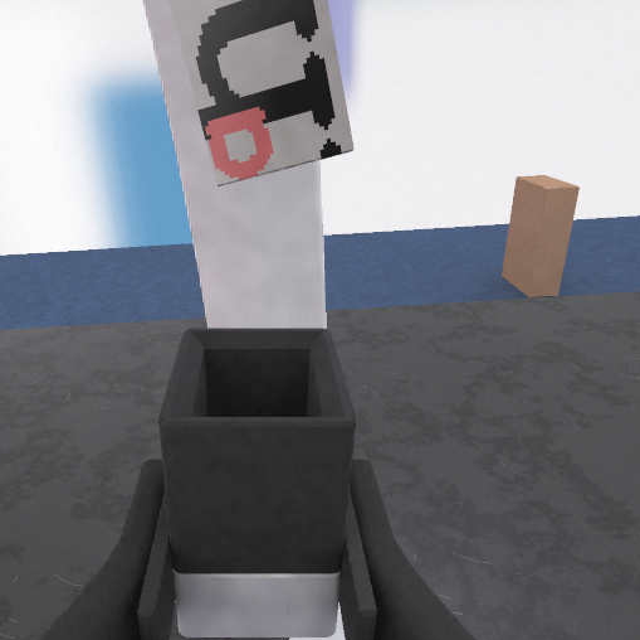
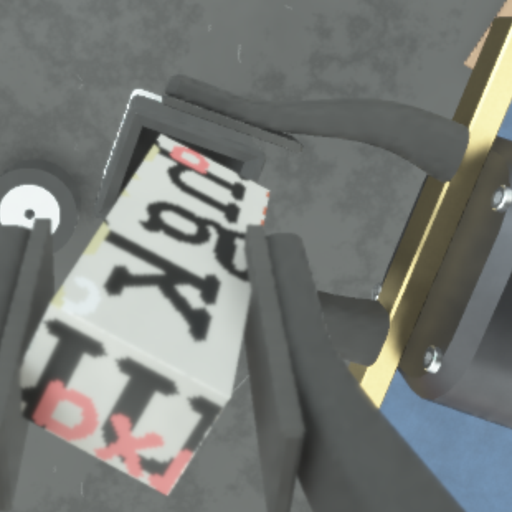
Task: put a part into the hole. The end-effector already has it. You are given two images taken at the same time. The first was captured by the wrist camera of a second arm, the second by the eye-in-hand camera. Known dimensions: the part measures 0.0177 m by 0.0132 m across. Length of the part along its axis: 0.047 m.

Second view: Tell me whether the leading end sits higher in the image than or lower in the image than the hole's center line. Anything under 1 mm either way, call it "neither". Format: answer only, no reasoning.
Higher

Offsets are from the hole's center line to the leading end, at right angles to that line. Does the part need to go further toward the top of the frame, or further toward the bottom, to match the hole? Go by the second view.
Further toward the bottom

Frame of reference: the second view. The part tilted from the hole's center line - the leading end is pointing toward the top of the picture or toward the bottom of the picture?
Up

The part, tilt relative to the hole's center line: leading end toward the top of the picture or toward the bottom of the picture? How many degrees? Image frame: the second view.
Up, 10.1°

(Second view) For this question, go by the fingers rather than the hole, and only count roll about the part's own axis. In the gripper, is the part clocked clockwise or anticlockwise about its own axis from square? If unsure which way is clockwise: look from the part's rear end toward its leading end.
Clockwise

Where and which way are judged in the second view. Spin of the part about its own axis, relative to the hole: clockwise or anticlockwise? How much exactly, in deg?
Clockwise, 6.2°

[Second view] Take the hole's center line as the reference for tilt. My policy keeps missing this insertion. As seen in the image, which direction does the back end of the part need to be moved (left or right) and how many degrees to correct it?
Right, 13.0 degrees
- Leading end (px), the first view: [290, 167]
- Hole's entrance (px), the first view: [257, 367]
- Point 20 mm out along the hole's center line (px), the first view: [257, 207]
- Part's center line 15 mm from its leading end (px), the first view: [257, 11]
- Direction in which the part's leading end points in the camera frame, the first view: [0.24, 0.92, 0.32]
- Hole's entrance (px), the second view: [179, 185]
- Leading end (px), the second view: [195, 198]
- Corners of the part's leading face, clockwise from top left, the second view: [161, 133], [269, 190], [229, 260], [125, 205]
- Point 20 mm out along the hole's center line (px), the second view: [185, 213]
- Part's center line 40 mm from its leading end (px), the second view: [129, 358]
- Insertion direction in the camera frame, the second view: [-0.02, -0.15, 0.99]
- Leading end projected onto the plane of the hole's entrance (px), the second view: [187, 166]
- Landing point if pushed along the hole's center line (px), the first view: [285, 368]
